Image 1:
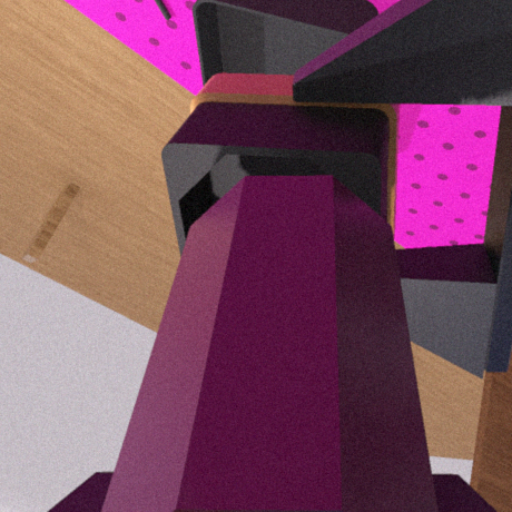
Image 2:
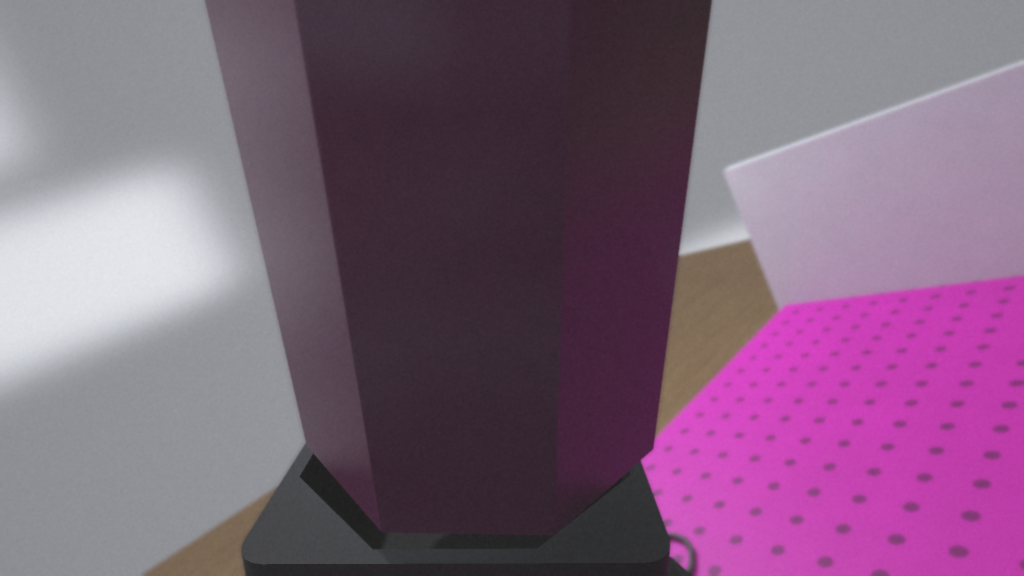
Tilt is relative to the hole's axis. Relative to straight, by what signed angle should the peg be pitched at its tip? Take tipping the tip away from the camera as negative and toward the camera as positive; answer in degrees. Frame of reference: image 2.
+9.3°
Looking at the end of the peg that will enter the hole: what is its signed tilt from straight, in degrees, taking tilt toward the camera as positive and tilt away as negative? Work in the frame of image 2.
-9.3°
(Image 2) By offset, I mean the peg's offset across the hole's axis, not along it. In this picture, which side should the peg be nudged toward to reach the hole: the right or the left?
It should be nudged toward the left.
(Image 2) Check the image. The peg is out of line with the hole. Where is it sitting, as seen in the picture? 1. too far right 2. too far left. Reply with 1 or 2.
1
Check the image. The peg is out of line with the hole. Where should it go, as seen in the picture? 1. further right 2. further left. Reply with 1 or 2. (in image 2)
2
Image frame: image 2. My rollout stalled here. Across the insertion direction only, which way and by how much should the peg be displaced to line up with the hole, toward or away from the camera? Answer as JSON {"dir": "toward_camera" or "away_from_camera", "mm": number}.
{"dir": "away_from_camera", "mm": 5.4}
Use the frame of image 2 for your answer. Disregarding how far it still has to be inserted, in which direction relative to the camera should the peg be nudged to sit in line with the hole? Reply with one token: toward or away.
away
